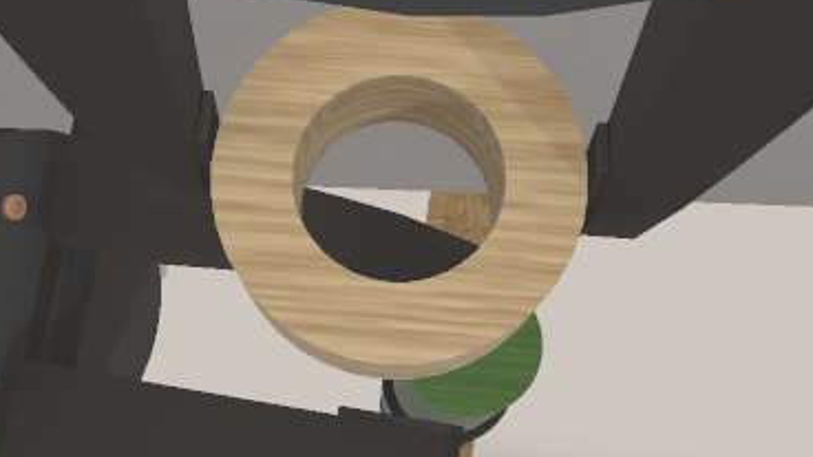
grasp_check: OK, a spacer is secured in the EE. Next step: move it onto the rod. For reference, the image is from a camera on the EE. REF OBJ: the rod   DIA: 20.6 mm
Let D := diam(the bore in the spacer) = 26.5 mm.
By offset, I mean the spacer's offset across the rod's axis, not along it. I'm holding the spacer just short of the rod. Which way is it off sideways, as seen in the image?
Left.
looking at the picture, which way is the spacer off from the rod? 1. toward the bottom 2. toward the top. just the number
2
